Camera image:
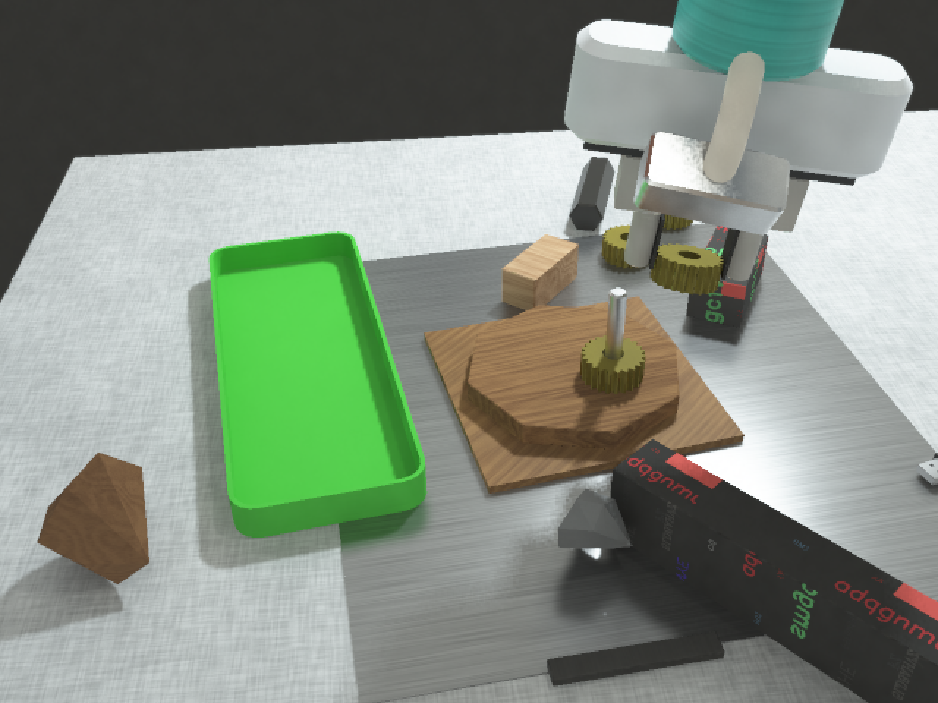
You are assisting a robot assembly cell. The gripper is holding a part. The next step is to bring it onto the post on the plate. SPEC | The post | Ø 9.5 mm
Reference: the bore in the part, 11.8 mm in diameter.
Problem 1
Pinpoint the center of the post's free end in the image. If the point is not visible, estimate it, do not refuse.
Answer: (618, 291)
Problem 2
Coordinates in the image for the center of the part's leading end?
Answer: (683, 282)
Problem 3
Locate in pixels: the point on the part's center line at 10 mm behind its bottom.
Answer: (687, 263)
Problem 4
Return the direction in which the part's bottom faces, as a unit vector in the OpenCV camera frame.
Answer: [-0.11, 0.90, 0.42]
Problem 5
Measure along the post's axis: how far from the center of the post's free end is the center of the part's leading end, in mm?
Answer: 8 mm
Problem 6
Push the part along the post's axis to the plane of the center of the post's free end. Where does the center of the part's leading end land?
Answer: (681, 295)
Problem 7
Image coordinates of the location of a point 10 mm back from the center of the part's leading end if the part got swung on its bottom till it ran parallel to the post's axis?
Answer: (685, 265)
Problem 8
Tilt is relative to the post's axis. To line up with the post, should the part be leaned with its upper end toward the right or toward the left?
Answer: Its upper end should be leaned toward the left.
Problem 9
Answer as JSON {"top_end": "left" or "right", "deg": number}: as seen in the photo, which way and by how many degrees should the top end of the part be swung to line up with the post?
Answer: {"top_end": "left", "deg": 5}
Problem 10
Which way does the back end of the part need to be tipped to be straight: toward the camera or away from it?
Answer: The back end needs to be tipped toward the camera.
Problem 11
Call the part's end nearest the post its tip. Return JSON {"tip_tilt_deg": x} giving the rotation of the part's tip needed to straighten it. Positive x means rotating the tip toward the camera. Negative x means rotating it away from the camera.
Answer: {"tip_tilt_deg": -12}
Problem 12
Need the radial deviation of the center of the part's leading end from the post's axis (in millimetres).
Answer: 33 mm
